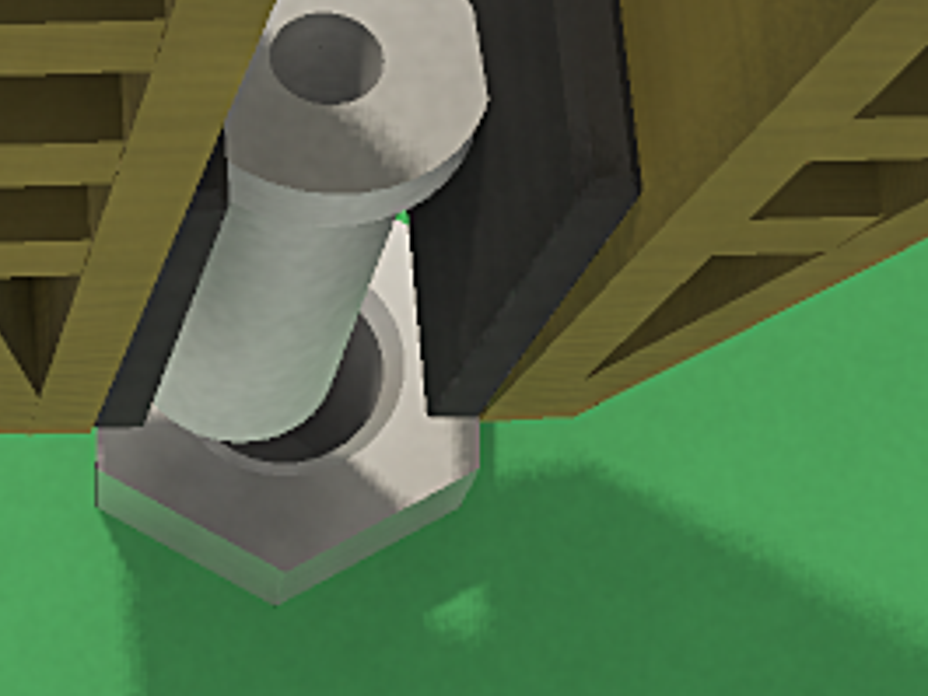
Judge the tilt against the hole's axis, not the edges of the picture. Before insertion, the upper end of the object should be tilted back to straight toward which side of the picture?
Left

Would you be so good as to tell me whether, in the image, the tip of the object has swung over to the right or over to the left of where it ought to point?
It has swung 4° over to the left.

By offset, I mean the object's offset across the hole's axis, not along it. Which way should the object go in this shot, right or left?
It should go right.

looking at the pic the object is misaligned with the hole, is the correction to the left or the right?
to the right

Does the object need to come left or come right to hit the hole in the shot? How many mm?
Right, 2.4 mm

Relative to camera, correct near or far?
Far

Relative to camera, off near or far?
Near

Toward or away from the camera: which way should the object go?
Away from the camera

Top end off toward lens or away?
away

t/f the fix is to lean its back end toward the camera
true
